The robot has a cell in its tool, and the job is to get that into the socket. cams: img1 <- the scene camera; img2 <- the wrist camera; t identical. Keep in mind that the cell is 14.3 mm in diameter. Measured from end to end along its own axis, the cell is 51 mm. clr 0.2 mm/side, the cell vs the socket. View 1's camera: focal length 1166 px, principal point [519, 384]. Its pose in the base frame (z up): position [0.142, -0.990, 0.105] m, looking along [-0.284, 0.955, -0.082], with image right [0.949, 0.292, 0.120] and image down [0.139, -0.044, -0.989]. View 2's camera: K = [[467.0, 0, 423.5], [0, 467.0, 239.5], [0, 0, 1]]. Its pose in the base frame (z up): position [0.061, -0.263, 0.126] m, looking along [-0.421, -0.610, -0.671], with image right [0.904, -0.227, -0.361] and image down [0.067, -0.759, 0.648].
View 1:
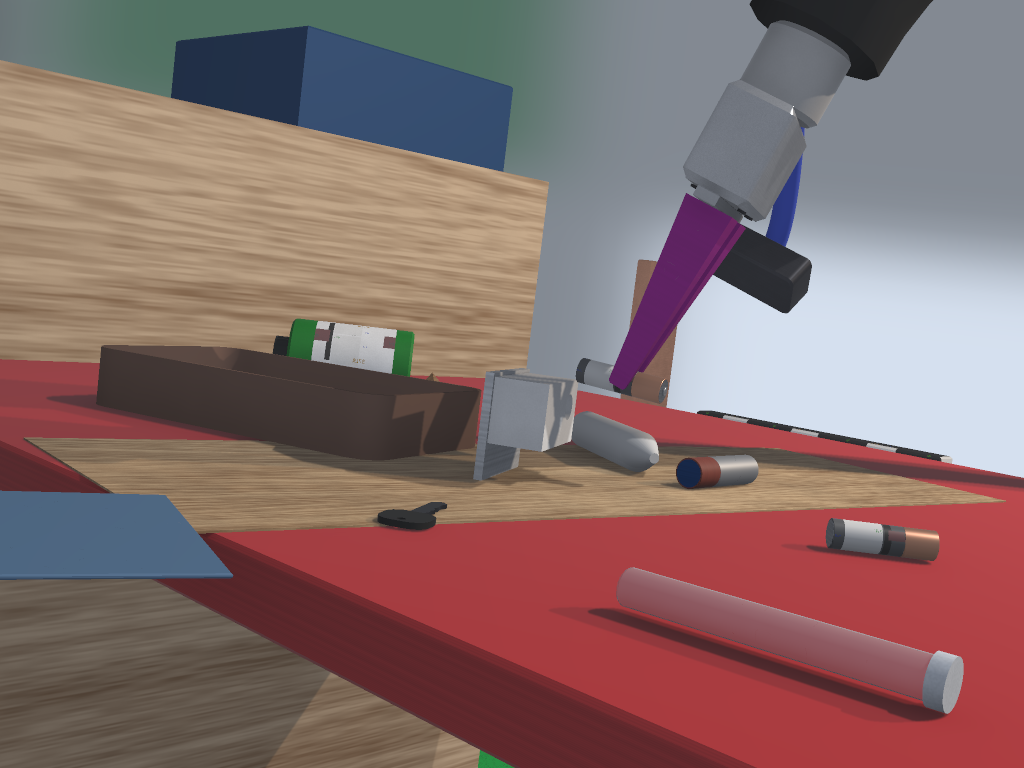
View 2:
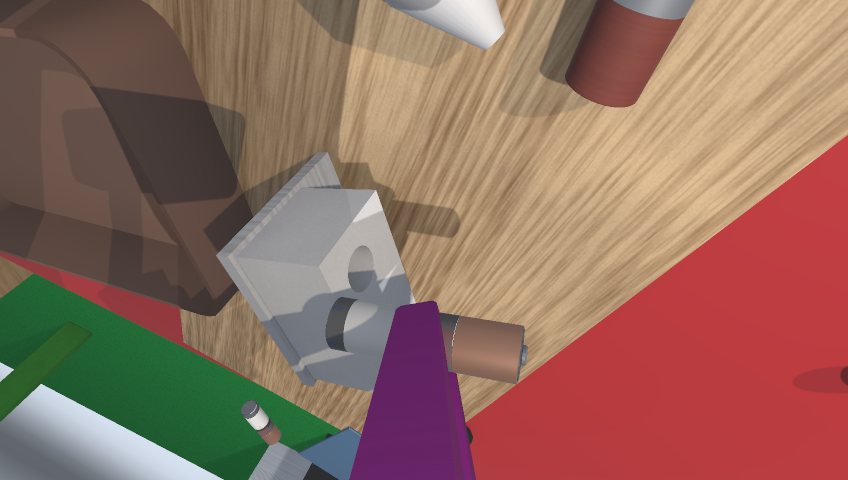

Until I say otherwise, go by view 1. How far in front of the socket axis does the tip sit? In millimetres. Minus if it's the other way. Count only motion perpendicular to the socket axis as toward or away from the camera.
0.9
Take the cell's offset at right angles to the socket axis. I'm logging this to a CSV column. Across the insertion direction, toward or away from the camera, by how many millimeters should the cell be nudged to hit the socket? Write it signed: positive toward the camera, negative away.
-0.9
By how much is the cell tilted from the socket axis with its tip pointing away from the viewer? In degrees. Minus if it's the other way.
8
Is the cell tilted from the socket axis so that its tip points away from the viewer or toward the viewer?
away
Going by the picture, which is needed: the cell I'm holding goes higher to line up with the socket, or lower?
lower
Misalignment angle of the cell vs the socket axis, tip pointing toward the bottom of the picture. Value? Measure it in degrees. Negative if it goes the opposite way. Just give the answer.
-6
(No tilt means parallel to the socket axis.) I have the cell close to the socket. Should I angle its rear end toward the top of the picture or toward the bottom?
Top
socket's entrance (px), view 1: [568, 407]
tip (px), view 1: [580, 370]
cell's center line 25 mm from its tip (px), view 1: [621, 380]
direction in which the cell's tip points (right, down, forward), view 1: [-0.88, -0.24, 0.41]
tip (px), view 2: [337, 322]
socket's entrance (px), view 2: [361, 269]
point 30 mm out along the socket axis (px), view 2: [451, 278]
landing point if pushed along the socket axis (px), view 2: [325, 320]
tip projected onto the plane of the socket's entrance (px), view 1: [574, 369]
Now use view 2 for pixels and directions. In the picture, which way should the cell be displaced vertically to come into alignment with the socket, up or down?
Up
